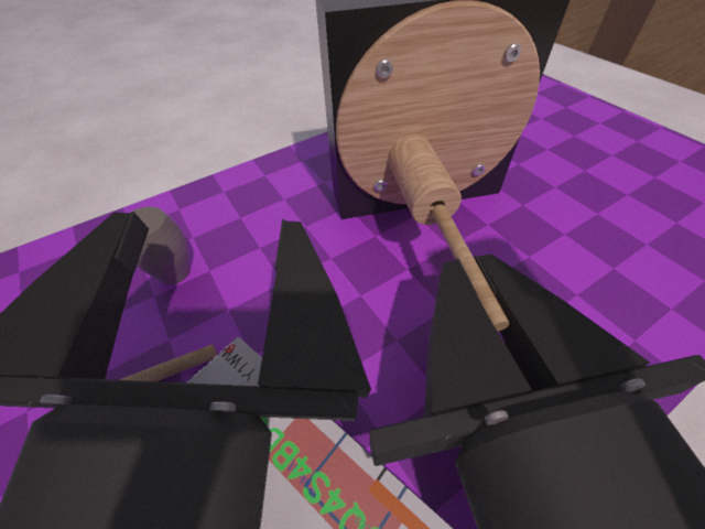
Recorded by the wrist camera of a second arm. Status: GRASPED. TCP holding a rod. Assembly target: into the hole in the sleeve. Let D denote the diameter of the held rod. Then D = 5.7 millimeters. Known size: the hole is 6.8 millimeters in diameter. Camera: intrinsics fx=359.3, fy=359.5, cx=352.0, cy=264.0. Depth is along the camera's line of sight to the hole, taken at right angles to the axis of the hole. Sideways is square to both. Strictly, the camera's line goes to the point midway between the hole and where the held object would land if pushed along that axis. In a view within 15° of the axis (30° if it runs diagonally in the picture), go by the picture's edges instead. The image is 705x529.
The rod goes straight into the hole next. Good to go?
Yes. It's lined up and straight, so push it straight in.

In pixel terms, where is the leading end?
(437, 207)

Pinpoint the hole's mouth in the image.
(436, 207)

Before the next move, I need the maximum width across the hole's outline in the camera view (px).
18 px

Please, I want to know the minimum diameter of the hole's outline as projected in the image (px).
11 px

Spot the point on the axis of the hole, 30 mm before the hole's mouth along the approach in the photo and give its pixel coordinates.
(467, 265)

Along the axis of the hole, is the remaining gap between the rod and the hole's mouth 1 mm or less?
yes

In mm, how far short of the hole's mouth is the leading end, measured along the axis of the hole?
0 mm

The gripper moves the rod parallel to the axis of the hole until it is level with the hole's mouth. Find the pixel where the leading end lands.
(437, 207)
